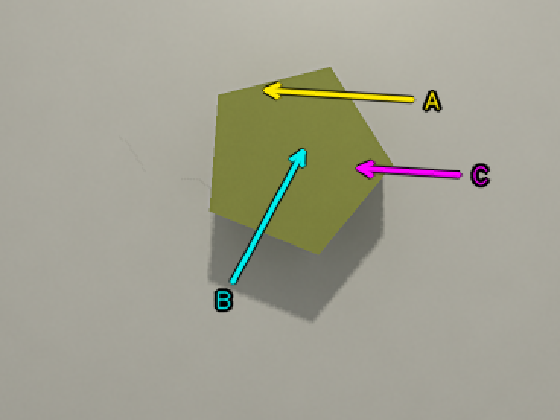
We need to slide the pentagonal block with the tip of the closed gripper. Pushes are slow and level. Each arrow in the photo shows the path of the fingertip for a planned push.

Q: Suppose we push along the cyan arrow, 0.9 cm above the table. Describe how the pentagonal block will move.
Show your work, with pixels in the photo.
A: The push goes from [232, 281] to [302, 151].
In the photo, it goes mostly up.
The center of mass is at [294, 161].
The push's line passes through the center of mass.
Pushing up, through the center of mass, slides it with almost no turn.
Answer: It slides along with almost no turn.
